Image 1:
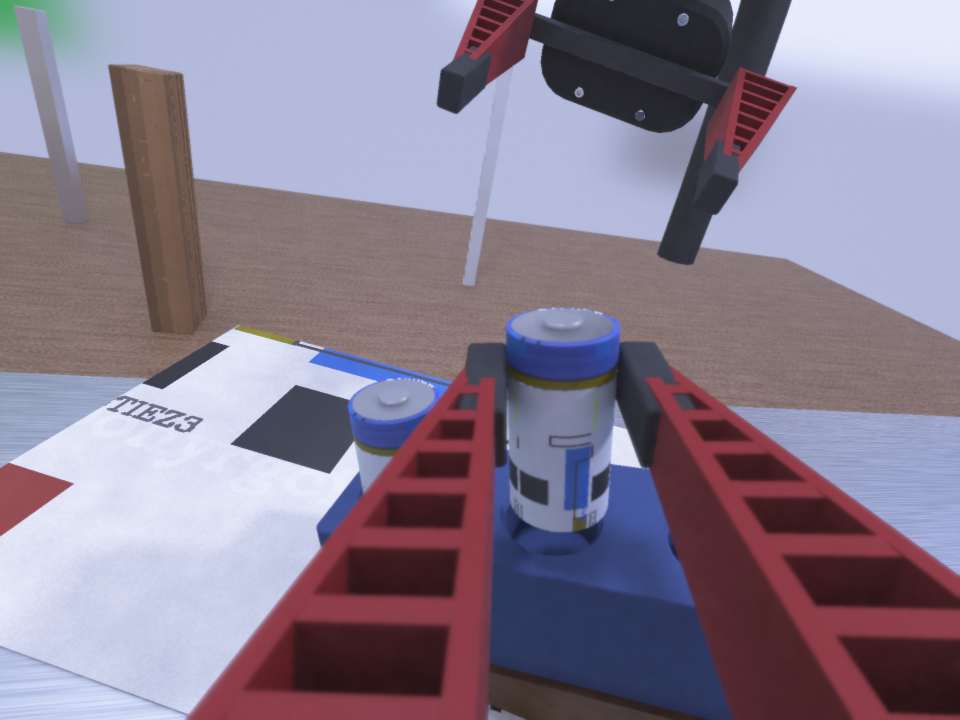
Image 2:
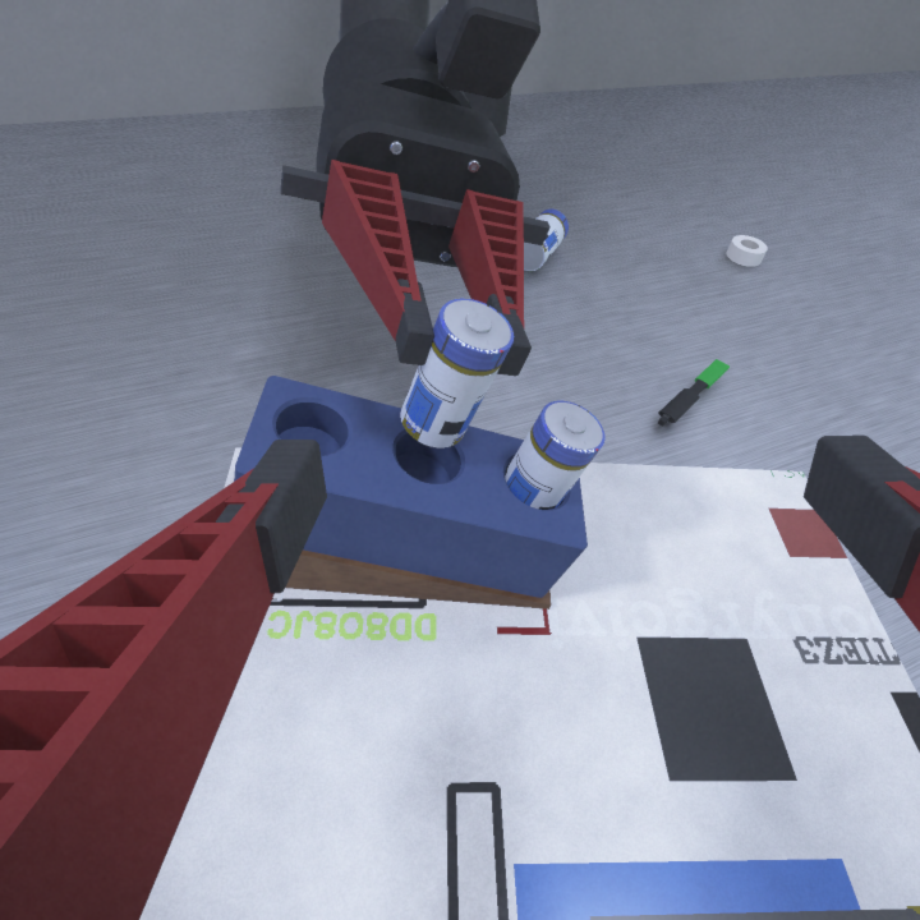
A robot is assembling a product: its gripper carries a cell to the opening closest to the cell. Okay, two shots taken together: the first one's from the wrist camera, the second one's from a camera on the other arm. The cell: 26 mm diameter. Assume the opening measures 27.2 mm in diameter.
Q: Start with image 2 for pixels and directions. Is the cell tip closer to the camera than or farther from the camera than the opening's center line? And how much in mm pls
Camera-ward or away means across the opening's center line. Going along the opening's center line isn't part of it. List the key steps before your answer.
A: Image 2: tip at [432, 421], opening at [429, 454]
Image 1: tip at [558, 498], opening at [551, 515]
Let g be the gap along the axis, d the offset away from image 2's camera, and s the offset to the right in image 2
s ≈ -3.8 mm
In image 2 it looks 12.0 mm out along the axis: 0.69 g + 0.73 d + 0.01 s = 12.0
In image 1 it looks 4.5 mm out along the axis: 0.73 g - 0.64 d + 0.23 s = 4.5
Solving: g = 11.9 mm, d = 5.2 mm
So: farther, 5.2 mm

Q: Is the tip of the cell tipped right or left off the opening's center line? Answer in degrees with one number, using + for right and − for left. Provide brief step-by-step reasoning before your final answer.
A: Tip at [432, 421]
50 mm back along its center line: [477, 324]
If it were straight, that would be at [475, 320]
The difference has a component of 3.9 px right
At about 3.05 px/mm, that's 3.9 / 3.05 = 1.3 mm
Its tail end leans asin(1.3 / 50) = 1° that way, so its tip points left
So: -1

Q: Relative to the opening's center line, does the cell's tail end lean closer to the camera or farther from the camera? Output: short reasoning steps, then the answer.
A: Tip at [432, 421]
50 mm back along its center line: [477, 324]
If it were straight, that would be at [475, 320]
The difference has a component of 2.8 px closer to the camera
At about 1.74 px/mm, that's 2.8 / 1.74 = 1.6 mm
Its tail end leans asin(1.6 / 50) = 2° that way, so its tip points farther from the camera
So: closer

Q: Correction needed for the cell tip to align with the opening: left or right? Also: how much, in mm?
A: right, 3.8 mm
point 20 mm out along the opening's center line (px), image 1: [552, 460]
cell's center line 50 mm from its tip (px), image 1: [562, 323]
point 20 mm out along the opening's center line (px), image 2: [444, 420]
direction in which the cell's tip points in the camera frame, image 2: [-0.33, 0.59, 0.74]
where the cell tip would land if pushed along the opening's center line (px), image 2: [424, 441]
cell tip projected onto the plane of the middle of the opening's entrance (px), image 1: [556, 532]
